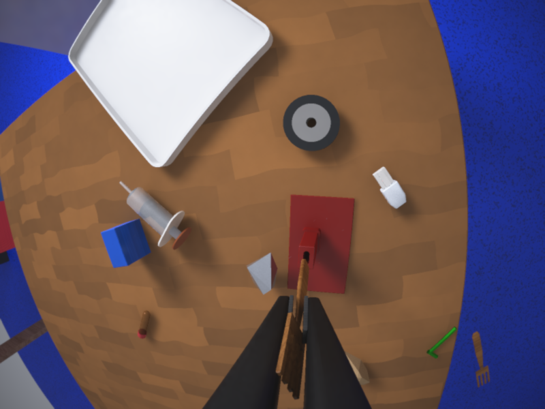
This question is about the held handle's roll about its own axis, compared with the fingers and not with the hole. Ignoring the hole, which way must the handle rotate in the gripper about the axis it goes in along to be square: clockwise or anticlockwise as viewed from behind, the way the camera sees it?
clockwise
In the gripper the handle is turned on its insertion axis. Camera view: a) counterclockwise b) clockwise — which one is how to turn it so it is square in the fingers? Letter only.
b
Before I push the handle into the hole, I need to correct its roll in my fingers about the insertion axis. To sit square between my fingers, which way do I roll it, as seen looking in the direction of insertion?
Clockwise
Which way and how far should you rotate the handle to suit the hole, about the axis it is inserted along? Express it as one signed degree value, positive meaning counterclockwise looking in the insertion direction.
-25°
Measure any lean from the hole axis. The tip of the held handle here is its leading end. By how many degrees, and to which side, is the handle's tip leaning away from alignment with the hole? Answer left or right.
4 degrees, left
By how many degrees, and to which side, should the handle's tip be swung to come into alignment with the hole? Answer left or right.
4 degrees, right
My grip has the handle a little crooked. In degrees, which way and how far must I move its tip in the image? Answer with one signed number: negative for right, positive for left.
-4°
